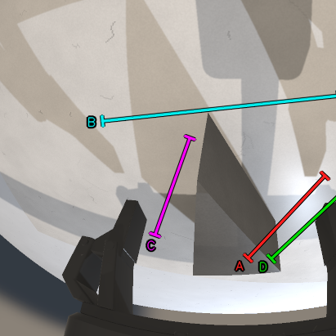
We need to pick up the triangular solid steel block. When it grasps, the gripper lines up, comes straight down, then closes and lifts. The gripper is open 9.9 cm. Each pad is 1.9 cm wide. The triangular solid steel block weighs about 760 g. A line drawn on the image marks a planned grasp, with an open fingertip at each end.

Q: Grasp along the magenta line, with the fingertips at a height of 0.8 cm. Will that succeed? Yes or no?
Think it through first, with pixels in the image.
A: Open fingertips: (154, 234) and (189, 137)
Way in: a finger hits the triangular solid steel block at (204, 201).
Answer: No
